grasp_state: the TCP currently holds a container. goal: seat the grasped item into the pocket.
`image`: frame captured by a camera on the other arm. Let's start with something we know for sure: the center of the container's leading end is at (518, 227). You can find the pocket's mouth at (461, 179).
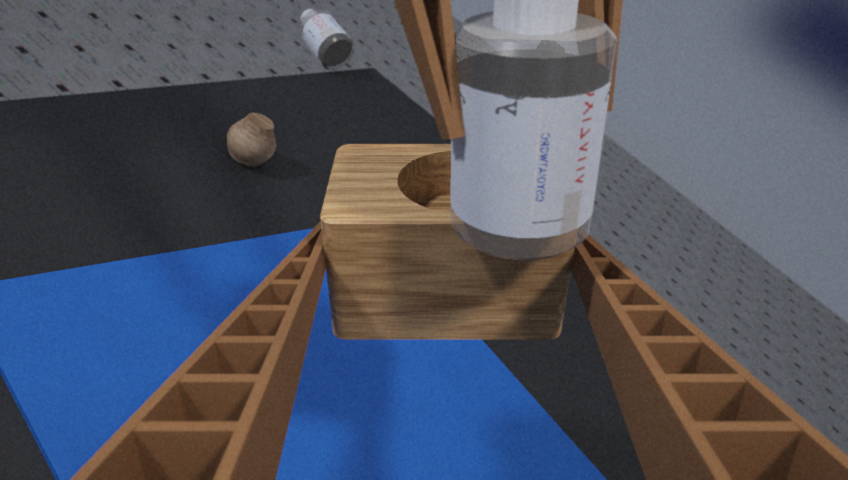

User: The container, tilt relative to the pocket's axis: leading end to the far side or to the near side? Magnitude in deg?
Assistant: Near side, 2 deg
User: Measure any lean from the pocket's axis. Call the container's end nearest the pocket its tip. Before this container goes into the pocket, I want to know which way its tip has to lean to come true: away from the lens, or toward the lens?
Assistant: Away from the lens
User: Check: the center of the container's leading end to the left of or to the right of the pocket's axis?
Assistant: Right
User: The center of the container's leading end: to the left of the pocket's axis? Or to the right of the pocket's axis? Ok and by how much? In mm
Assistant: Right, 15.1 mm
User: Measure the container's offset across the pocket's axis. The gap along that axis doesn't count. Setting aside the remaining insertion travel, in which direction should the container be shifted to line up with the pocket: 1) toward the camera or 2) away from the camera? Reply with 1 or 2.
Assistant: 2
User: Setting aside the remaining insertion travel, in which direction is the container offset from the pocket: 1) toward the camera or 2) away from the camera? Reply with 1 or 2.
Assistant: 1
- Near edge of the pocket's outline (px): (456, 213)
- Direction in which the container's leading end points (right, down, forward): [0.01, 0.85, 0.53]
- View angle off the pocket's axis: 61 deg
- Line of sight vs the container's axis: 60 deg
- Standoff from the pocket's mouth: 3.1 mm
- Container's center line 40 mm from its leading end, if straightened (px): (535, 58)
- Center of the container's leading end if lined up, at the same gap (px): (461, 169)
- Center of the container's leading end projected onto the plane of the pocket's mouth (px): (517, 238)
